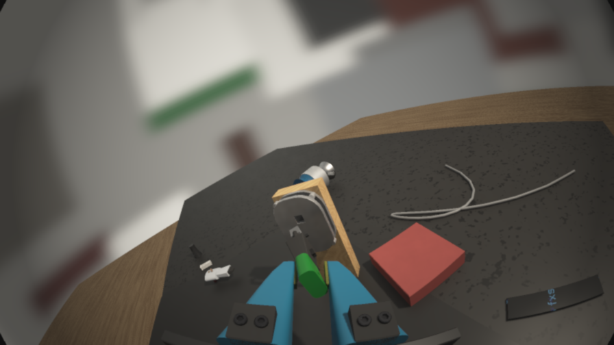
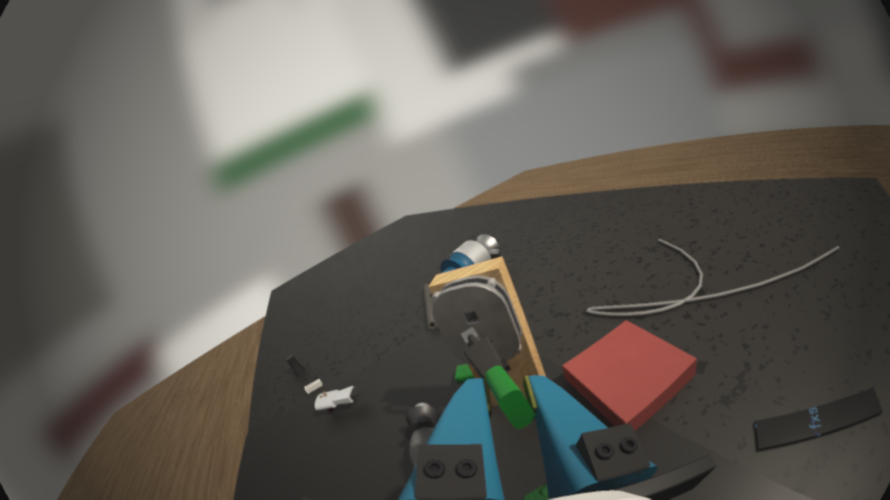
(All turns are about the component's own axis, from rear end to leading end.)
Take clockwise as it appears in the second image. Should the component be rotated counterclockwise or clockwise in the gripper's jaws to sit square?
clockwise
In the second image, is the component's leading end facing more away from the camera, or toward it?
away
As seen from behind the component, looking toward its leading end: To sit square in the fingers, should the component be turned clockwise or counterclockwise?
clockwise
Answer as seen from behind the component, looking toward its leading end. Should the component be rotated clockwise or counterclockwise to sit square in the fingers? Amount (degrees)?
clockwise, 30 deg
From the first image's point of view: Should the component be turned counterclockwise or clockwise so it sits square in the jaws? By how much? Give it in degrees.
clockwise, 30 deg
